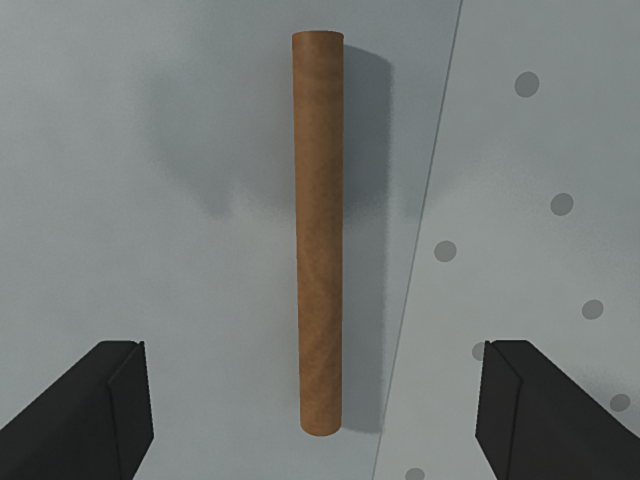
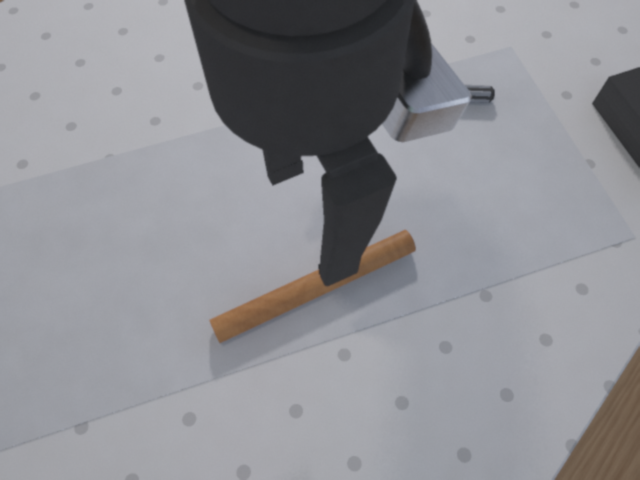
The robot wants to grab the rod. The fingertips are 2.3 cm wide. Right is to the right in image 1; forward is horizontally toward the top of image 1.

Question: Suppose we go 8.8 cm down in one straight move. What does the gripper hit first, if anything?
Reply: Nothing
